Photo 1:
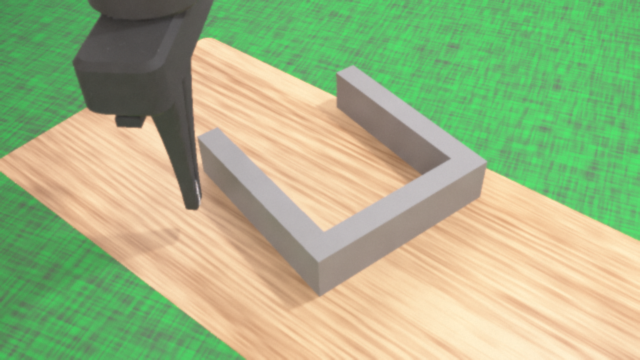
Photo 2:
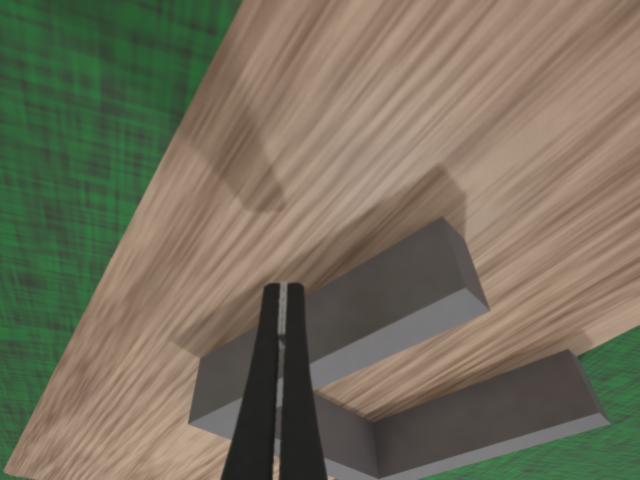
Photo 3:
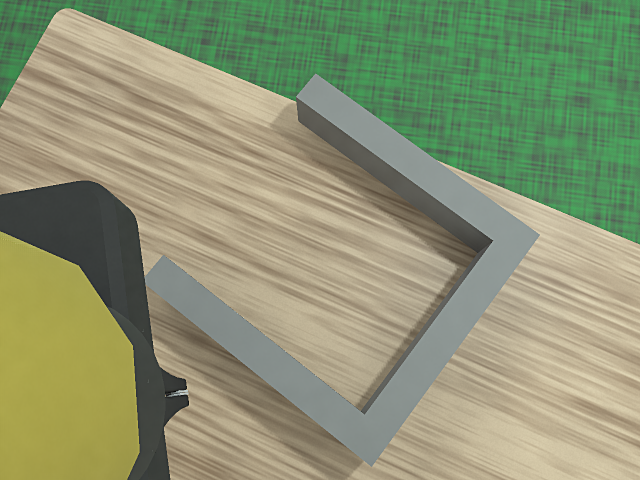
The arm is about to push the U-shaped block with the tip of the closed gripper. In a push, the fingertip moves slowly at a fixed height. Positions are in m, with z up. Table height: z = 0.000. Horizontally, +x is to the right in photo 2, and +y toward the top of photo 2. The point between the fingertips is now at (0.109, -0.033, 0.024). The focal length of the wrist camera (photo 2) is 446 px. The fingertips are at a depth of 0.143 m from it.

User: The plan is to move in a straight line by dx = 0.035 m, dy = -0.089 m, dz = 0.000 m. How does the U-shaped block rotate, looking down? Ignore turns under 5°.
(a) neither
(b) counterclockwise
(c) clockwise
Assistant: a

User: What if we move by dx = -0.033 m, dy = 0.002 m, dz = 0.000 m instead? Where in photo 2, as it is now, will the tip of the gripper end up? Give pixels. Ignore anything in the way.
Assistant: (180, 286)

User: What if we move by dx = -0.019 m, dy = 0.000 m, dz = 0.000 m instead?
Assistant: (225, 290)
